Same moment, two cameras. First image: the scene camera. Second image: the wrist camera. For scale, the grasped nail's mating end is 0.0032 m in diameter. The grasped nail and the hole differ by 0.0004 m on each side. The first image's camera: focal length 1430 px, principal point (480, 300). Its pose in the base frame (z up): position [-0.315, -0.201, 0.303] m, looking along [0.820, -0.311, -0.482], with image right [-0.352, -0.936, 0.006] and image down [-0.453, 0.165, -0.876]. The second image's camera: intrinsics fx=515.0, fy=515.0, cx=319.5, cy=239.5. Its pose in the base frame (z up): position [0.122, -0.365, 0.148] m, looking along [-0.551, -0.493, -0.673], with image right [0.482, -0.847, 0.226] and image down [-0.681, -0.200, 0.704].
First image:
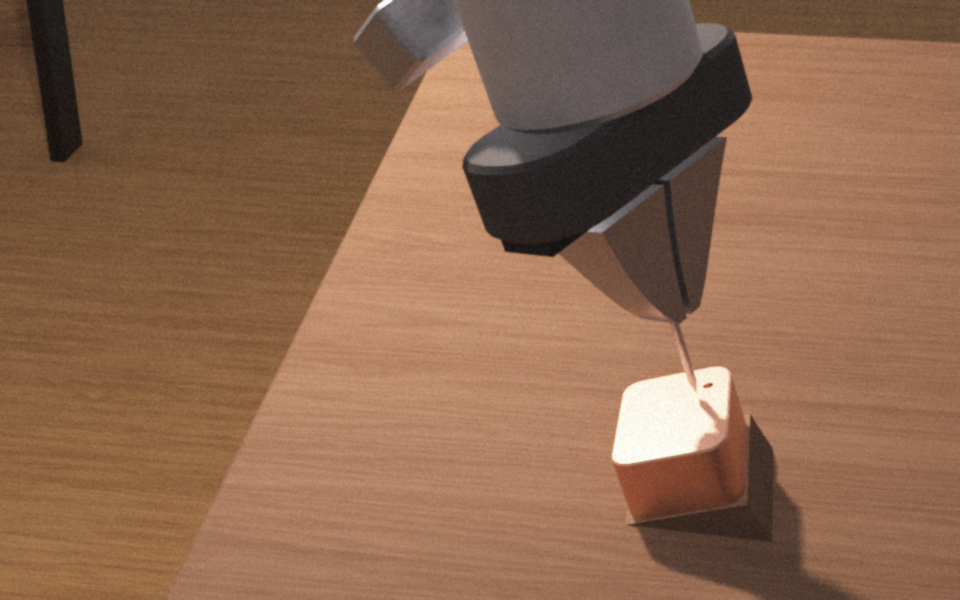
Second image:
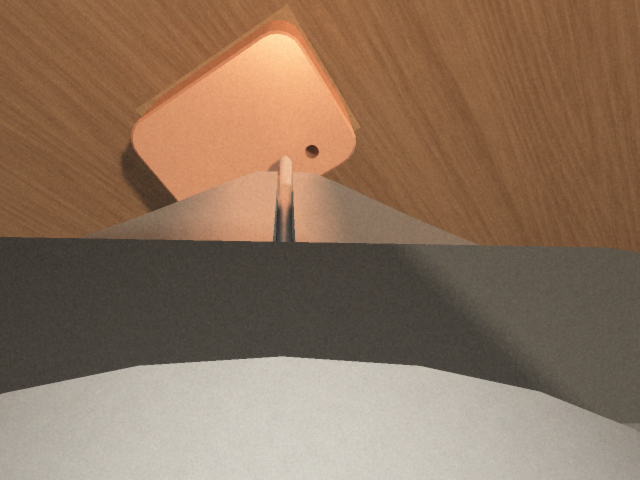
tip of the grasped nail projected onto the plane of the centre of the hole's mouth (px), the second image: (285, 153)
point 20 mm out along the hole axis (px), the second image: (314, 179)
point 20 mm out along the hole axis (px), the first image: (693, 337)
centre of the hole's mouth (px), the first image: (708, 385)
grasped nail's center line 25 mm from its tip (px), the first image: (676, 332)
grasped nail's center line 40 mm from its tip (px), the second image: (284, 222)

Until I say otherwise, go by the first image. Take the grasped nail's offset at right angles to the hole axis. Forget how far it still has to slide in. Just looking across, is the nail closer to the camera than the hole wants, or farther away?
closer

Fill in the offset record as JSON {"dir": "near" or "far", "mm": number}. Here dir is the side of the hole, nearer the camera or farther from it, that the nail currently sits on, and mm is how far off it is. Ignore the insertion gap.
{"dir": "near", "mm": 5.6}
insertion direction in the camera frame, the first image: [0.32, 0.86, 0.40]
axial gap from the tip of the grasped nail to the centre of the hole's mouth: 2.0 mm
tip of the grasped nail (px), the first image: (696, 392)
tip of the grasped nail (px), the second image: (285, 156)
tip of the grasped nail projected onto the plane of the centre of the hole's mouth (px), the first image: (697, 397)
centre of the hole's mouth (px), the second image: (311, 151)

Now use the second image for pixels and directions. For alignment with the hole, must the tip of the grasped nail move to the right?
yes

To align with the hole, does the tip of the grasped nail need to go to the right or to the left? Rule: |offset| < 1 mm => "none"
right
